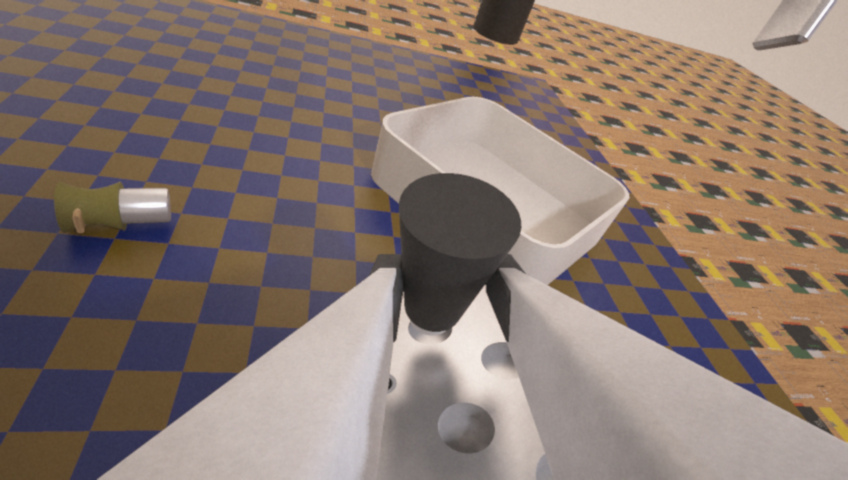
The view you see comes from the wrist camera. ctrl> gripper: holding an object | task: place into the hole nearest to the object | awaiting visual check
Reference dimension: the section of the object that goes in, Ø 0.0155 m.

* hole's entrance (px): (430, 327)
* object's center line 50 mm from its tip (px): (459, 217)
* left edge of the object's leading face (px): (409, 315)
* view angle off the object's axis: 35 degrees
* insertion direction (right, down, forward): [0.00, 0.84, 0.54]
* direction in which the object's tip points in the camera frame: [-0.15, 0.69, 0.71]

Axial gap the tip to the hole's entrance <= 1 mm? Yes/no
no
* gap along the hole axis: 11 mm
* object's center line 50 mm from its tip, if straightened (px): (431, 193)
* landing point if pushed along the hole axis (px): (429, 340)

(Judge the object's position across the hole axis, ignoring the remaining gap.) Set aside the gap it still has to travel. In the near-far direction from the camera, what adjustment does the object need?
Move it farther from the camera.

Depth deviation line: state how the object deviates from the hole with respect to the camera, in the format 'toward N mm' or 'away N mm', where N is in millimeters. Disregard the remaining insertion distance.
toward 7 mm

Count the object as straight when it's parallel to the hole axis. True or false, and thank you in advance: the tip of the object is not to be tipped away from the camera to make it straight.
True

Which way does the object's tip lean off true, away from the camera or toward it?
Away

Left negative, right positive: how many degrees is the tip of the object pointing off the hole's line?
-9°
